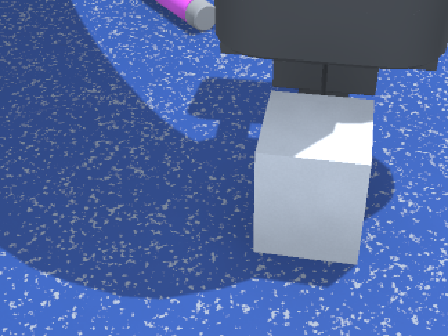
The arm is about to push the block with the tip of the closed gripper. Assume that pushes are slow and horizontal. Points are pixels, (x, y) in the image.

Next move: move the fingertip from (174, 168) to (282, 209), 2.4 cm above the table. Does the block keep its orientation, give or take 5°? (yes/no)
no
